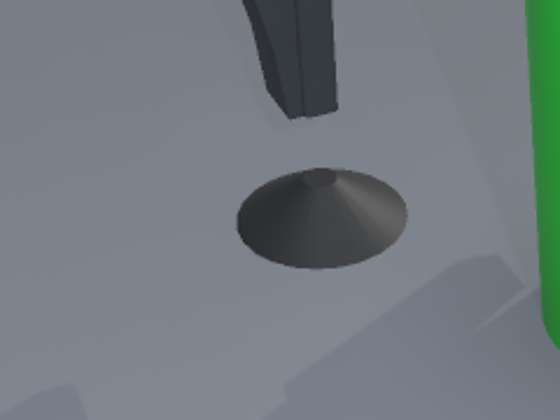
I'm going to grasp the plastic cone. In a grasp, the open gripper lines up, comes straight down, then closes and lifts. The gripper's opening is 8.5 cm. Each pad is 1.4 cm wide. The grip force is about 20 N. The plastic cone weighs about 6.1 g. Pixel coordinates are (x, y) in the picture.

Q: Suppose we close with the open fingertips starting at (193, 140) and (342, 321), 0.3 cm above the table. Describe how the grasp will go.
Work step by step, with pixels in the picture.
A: Way in: clear.
The fingers overlap it by 0.5 cm from their tips.
They meet a corner or a slope.
That's too steep for friction to hold.
Answer: It slips out of the fingers as they lift.
